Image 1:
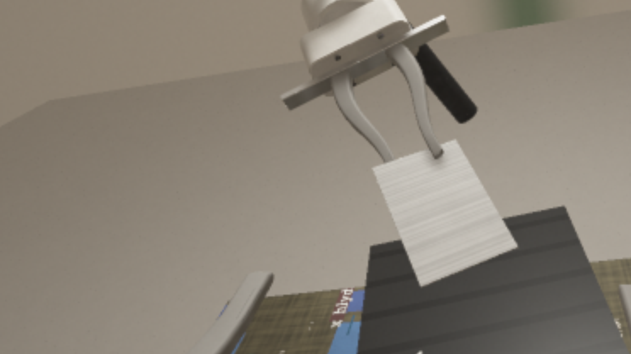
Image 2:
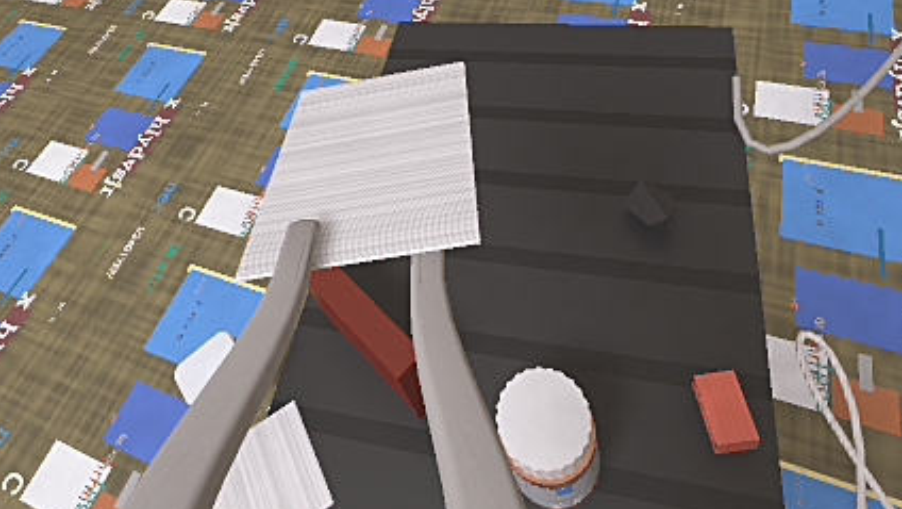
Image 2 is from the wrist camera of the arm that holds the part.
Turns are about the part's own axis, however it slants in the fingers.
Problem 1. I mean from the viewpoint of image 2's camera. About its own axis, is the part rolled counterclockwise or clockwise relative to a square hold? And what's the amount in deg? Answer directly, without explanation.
counterclockwise, 13 degrees
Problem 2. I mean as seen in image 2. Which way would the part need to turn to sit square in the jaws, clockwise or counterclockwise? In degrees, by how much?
clockwise, 13 degrees
